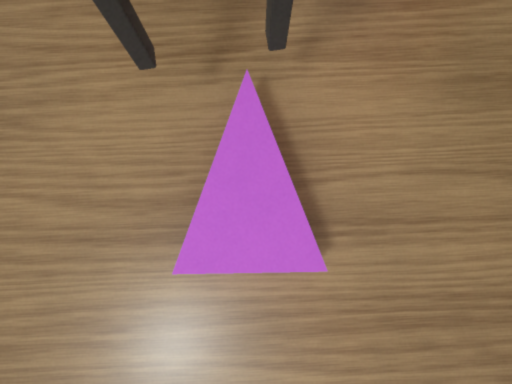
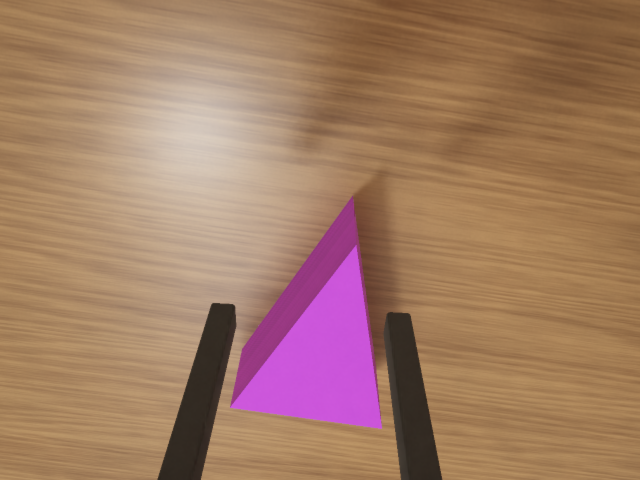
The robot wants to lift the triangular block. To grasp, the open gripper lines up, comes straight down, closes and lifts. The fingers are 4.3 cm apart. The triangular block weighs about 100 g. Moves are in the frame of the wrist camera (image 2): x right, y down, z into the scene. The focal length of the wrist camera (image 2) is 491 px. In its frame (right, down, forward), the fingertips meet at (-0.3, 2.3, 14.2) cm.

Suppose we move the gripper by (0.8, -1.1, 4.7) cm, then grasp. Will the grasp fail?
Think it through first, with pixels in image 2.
Open fingertips: (276, 268) and (388, 273)
Their height above the table: 2.0 cm
Way in: clear.
The fingers overlap it by 1.4 cm from their tips.
Width at the pads: 1.7 cm
Once gripped, the pads press on it about 20° from head-on.
Weight: about 100 g
Center of mass: (321, 339), 4.0 cm horizontally from the middle of where it's gripped
The pads can hold that.
Answer: No.

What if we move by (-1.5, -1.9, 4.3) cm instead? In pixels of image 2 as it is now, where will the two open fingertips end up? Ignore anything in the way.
(216, 247) and (331, 253)

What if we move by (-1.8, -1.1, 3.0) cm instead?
(199, 271) and (322, 277)
